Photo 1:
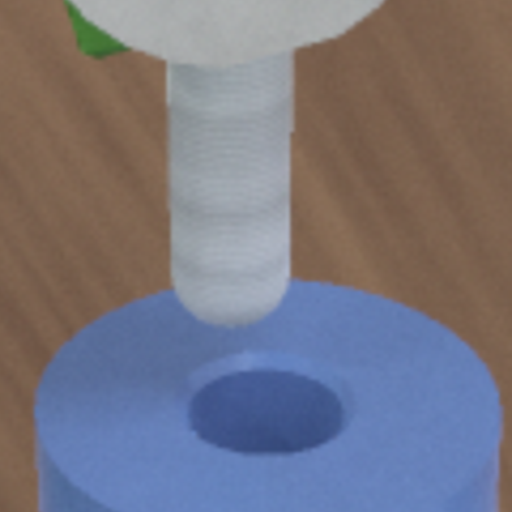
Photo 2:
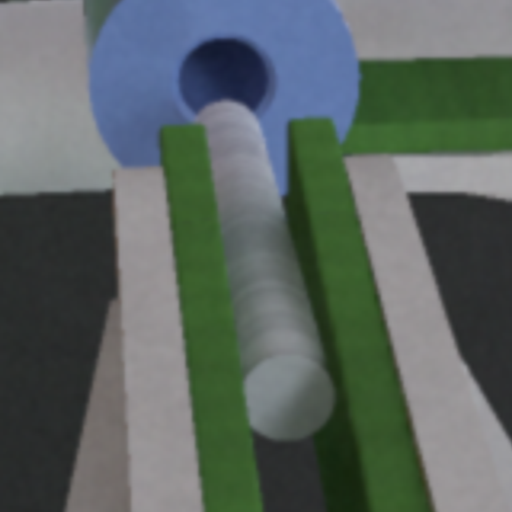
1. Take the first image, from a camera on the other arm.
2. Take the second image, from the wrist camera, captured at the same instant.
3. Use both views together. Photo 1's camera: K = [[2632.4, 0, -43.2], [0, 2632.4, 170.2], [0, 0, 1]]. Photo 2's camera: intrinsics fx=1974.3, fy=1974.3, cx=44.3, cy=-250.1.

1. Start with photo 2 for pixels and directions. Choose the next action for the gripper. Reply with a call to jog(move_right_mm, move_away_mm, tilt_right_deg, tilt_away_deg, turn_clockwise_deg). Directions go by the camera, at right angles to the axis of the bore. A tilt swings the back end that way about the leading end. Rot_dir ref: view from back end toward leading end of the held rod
jog(0.6, -1.1, 0, 0, 0)
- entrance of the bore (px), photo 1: [265, 402]
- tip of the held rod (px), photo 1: [230, 317]
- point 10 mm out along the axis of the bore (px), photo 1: [265, 159]
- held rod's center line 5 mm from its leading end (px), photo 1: [229, 195]
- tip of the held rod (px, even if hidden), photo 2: [222, 123]
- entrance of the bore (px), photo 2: [224, 83]
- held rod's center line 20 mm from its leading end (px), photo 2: [259, 279]
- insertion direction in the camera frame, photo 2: [0.00, -0.20, 0.98]
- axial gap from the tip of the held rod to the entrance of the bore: 3.4 mm
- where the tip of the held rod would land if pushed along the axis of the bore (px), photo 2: [217, 101]
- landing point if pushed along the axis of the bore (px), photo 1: [231, 396]
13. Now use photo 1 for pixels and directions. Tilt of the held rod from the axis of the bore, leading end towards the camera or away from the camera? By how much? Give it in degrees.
0°
